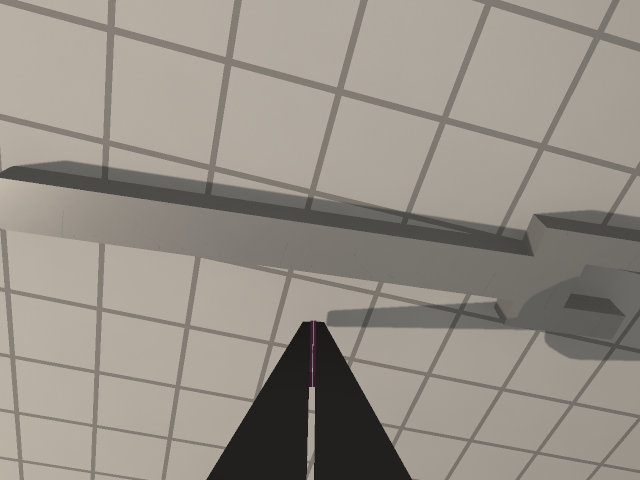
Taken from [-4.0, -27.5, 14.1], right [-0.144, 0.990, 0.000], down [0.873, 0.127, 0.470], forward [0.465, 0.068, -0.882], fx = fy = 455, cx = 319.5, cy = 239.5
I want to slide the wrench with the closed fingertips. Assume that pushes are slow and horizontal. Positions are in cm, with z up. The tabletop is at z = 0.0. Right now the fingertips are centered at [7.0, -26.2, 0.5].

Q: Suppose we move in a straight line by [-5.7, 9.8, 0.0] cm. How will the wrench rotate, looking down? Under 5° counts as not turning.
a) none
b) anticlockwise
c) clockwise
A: b

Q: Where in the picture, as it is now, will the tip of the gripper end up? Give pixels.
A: [627, 226]

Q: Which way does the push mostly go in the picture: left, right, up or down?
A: right

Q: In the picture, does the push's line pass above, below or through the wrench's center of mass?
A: Below it
